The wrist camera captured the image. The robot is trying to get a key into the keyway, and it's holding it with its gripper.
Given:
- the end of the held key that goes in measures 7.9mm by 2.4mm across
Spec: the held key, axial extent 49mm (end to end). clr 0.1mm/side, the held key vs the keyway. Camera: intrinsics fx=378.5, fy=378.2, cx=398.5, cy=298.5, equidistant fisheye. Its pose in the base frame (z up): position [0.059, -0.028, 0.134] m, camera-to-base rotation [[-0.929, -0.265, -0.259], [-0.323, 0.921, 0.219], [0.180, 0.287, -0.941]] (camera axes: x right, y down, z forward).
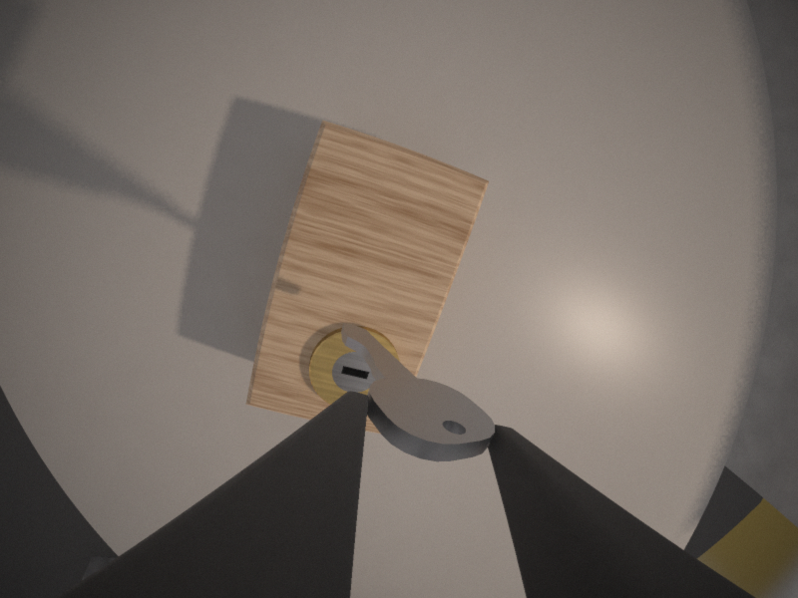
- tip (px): [346, 327]
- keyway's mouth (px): [355, 372]
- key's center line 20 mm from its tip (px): [381, 364]
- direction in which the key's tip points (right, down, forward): [-0.48, -0.33, 0.82]
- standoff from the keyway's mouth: 10.8 mm
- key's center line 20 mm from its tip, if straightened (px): [351, 363]
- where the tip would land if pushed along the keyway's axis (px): [344, 313]
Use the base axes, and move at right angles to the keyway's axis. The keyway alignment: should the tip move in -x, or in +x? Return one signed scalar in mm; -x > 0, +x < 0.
8.2
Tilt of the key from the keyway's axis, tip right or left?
left
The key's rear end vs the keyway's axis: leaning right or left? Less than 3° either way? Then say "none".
right
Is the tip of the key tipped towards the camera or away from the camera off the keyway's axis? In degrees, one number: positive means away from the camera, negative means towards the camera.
-6
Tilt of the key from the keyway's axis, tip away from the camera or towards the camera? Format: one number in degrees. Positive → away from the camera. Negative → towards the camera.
-6
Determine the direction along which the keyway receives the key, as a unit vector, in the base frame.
[0.00, 0.00, -1.00]
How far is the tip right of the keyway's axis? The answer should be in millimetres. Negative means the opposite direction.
-0.5
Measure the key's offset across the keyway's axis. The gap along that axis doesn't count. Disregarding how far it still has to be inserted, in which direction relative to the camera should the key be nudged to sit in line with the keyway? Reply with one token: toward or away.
away
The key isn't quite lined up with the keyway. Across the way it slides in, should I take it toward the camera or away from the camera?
away
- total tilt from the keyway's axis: 19°
